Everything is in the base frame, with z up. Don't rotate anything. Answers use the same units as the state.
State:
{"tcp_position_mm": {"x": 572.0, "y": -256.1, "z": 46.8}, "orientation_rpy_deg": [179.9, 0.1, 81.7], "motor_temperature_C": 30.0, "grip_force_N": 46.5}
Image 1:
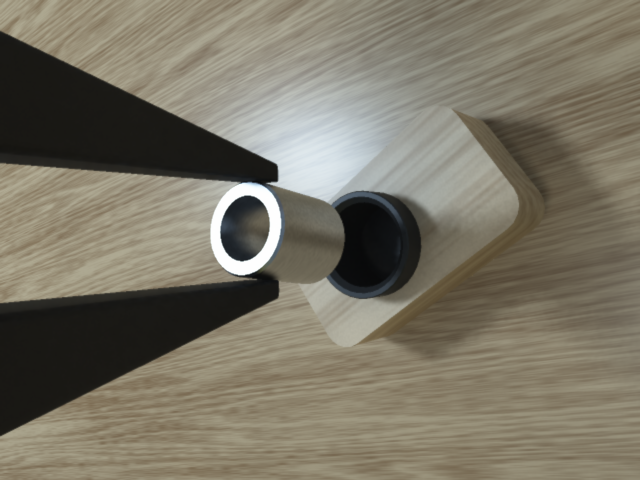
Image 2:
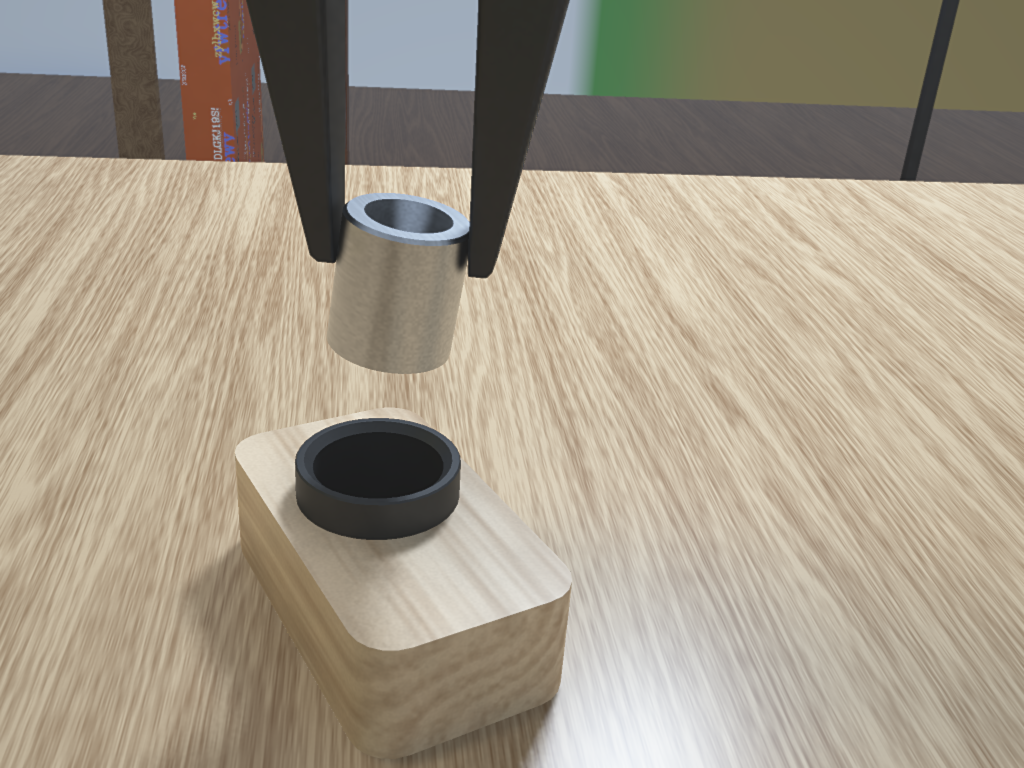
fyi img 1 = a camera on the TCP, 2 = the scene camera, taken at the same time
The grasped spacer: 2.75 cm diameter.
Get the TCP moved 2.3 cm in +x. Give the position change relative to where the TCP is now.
{"x": 23.0, "y": 0.0, "z": 0.0}
